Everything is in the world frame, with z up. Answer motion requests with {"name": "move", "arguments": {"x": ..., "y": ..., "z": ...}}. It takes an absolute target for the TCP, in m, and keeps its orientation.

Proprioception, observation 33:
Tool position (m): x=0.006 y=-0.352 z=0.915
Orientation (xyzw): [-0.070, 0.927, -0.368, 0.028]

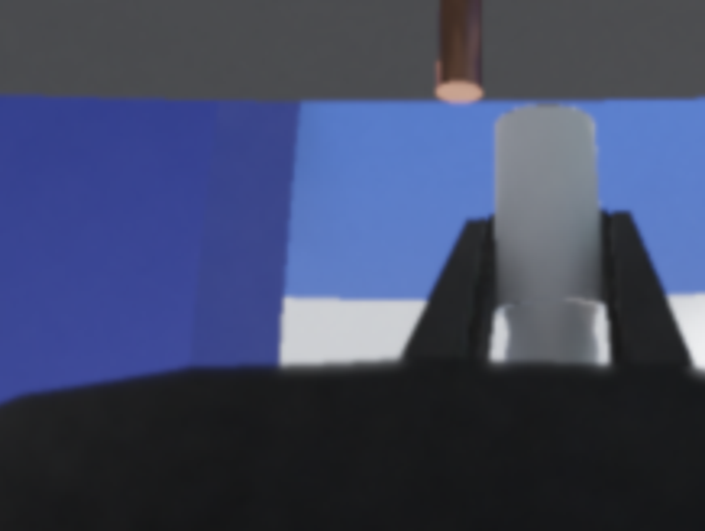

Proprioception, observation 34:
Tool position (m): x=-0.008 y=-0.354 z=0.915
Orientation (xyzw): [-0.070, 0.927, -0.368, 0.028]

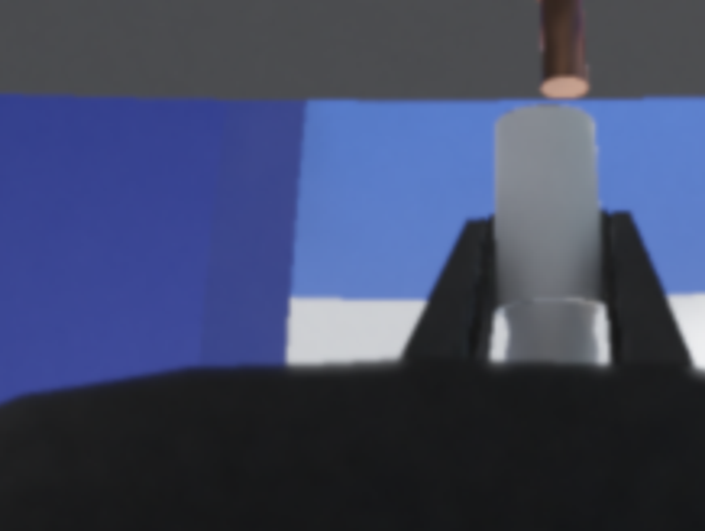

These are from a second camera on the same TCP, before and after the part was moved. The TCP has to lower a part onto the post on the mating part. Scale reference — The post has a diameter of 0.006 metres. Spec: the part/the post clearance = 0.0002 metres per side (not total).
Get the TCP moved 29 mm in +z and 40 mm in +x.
{"name": "move", "arguments": {"x": 0.032, "y": -0.354, "z": 0.944}}
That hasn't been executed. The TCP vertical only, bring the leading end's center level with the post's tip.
{"name": "move", "arguments": {"x": -0.008, "y": -0.354, "z": 0.909}}
